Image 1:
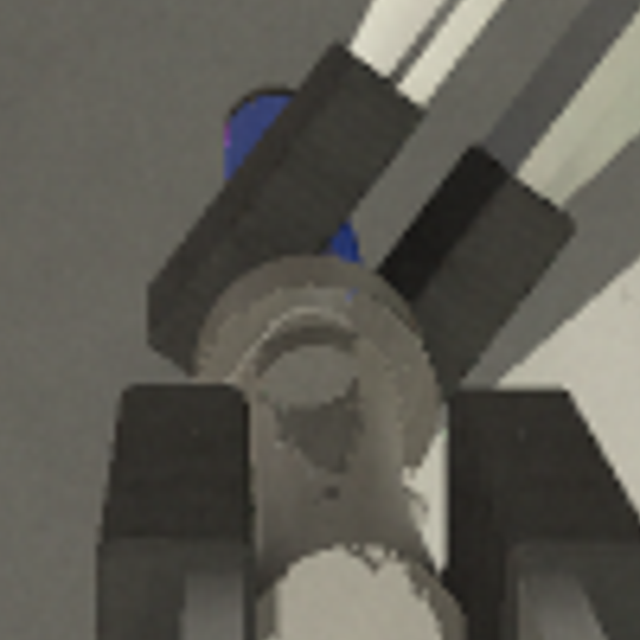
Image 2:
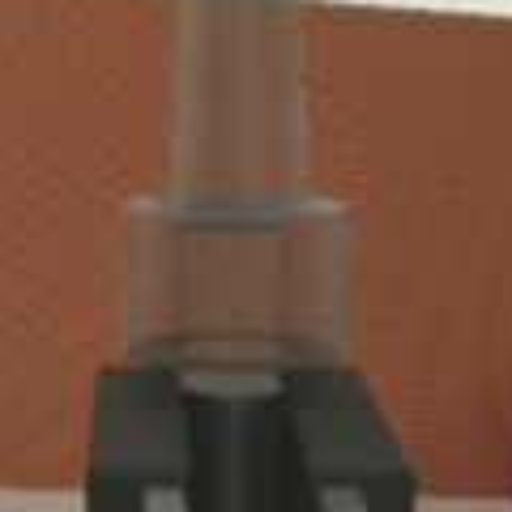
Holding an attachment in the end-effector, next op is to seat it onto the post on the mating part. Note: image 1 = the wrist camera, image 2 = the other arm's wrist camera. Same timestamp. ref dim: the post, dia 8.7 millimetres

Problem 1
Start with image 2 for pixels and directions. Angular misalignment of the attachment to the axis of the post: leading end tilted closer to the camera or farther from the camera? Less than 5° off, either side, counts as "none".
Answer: none
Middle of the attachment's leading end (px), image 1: (310, 366)
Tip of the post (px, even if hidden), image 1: (308, 357)
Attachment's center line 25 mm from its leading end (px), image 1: (323, 451)
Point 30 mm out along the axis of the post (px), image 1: (324, 458)
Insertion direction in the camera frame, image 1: [-0.02, -0.13, 0.99]
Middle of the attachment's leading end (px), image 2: (233, 350)
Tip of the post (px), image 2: (232, 384)
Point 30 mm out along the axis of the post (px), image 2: (235, 36)
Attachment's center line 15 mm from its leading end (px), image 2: (234, 176)
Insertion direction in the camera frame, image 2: [0.00, 0.99, 0.10]
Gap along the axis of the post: 3 mm
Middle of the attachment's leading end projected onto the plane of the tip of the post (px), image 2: (232, 384)
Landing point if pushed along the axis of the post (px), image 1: (308, 357)
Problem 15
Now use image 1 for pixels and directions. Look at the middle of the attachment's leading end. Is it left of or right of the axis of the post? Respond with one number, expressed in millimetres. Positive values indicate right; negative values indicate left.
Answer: 0
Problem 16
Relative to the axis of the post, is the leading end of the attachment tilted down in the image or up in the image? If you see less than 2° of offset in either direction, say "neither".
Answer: neither
